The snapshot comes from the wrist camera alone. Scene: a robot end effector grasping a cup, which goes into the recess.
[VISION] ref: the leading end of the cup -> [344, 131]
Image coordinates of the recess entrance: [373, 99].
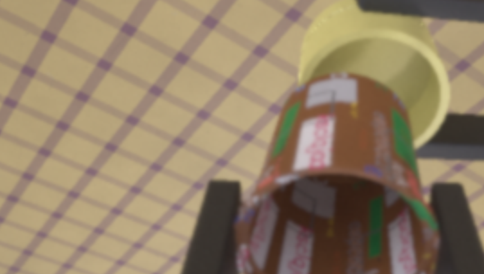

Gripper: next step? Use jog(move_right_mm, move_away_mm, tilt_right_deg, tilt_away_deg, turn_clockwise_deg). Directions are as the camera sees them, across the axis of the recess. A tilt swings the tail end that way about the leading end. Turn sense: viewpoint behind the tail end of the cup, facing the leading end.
jog(7.7, -2.8, 4, 0, 0)
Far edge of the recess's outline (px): [377, 154]
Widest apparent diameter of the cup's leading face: 133 px
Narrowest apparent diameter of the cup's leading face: 110 px
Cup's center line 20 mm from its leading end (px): [340, 187]
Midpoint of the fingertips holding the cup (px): [335, 214]
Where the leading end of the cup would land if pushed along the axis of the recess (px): [343, 111]
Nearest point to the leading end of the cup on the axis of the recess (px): [376, 118]
